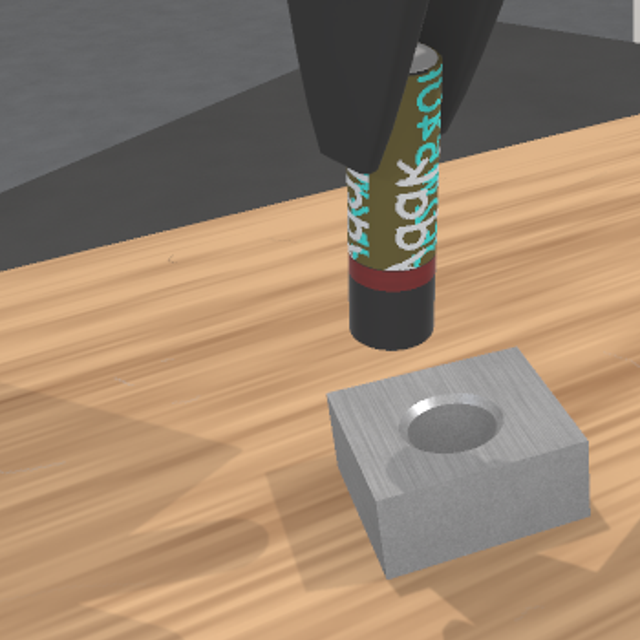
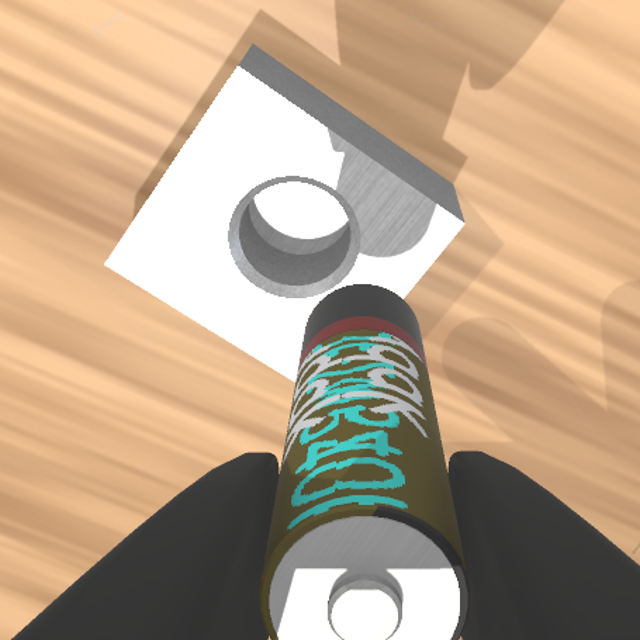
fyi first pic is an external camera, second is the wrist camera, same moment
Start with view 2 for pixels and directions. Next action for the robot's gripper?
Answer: Tilt the held cell's tail end 8.0° further from the camera, pivoting on its tip. Move the held cell 10.3 mm to the left and 1.9 mm nearer to the camera. Then push it straight in.
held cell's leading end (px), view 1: x=391, y=328
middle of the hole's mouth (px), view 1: x=451, y=422
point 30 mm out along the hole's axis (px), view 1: x=438, y=282
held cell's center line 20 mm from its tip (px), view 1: x=392, y=228
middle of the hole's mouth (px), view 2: x=294, y=238
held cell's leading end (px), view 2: x=362, y=338
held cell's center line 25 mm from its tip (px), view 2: x=363, y=432
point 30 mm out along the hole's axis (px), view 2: x=275, y=336
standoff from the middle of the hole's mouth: 25.2 mm
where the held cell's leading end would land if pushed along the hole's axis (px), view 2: x=362, y=256
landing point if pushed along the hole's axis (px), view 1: x=406, y=446
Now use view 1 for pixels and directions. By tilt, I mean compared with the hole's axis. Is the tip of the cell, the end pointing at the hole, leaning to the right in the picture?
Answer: No
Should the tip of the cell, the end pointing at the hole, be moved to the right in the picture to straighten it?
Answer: Yes
